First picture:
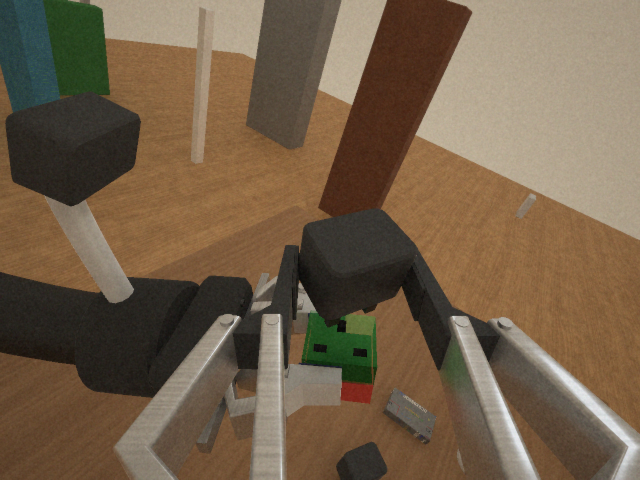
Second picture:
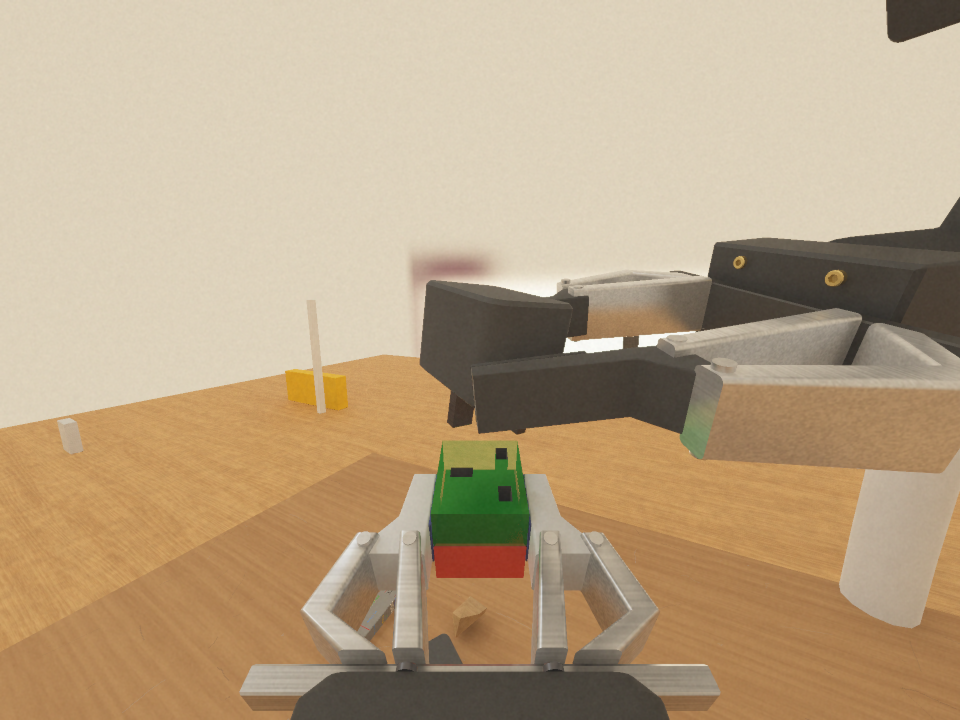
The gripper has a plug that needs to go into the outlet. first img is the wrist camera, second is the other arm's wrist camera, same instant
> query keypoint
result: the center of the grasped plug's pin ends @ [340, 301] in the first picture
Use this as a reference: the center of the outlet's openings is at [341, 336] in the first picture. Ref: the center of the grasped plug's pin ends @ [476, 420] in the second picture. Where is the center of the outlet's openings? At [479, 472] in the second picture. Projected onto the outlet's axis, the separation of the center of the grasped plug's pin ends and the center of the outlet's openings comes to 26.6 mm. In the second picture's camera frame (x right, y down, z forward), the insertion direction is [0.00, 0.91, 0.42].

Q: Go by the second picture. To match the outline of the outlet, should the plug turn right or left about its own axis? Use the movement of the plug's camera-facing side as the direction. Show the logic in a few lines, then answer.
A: Across its tip, its midline runs from [449, 426] to [500, 416]
Matched to the outlet, that would run from [445, 417] to [507, 424]
So it's rolled about 34° right
Final answer: left
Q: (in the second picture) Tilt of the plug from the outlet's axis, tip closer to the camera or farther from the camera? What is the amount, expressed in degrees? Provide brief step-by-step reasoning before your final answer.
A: Tip at [476, 420]
30 mm back along its center line: [488, 342]
If it were straight, that would be at [476, 345]
The difference has a component of 4.7 px farther from the camera
At about 1.13 px/mm, that's 4.7 / 1.13 = 4.2 mm
Its rear end leans asin(4.2 / 30) = 8° that way, so its tip points closer to the camera
Final answer: 8° closer
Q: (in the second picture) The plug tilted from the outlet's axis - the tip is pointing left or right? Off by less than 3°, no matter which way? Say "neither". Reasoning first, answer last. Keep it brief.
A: Tip at [476, 420]
30 mm back along its center line: [488, 342]
If it were straight, that would be at [476, 345]
The difference has a component of 12.2 px right
At about 2.97 px/mm, that's 12.2 / 2.97 = 4.1 mm
Its rear end leans asin(4.1 / 30) = 8° that way, so its tip points left
Final answer: left
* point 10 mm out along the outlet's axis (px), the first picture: [342, 324]
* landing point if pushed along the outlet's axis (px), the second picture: [476, 475]
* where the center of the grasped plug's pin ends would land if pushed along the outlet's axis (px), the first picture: [338, 334]
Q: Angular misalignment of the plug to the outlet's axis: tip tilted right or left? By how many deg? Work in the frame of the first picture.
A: 8° left
